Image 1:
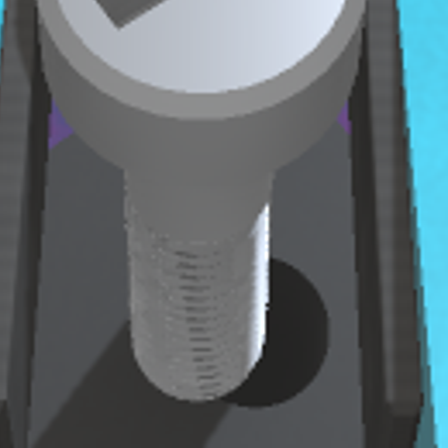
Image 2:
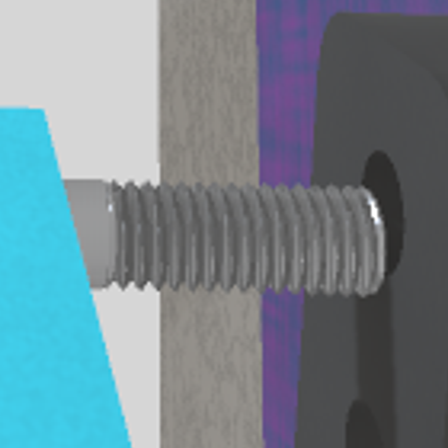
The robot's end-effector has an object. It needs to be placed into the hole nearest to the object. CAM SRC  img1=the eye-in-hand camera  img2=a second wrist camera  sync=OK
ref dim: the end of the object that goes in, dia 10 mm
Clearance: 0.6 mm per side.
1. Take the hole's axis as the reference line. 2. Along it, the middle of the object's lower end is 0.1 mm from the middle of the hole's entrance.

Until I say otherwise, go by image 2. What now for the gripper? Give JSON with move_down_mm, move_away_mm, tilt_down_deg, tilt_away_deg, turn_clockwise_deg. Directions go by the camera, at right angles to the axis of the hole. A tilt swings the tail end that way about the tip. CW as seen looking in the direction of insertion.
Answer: {"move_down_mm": -2.5, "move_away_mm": -3.4, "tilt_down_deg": 0, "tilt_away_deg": 0, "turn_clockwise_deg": 0}
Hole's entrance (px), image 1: (254, 329)
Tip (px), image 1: (197, 334)
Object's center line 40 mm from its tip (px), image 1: (200, 53)
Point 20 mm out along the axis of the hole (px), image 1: (261, 203)
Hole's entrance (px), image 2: (381, 212)
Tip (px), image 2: (369, 240)
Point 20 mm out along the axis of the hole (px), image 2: (165, 206)
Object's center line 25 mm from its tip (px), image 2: (104, 233)
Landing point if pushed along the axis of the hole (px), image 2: (370, 240)
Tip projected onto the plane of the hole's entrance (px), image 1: (197, 335)
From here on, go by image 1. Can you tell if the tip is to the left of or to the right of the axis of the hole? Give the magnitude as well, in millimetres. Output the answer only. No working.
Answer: Left, 4.2 mm
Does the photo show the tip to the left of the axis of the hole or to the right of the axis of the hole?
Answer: Left
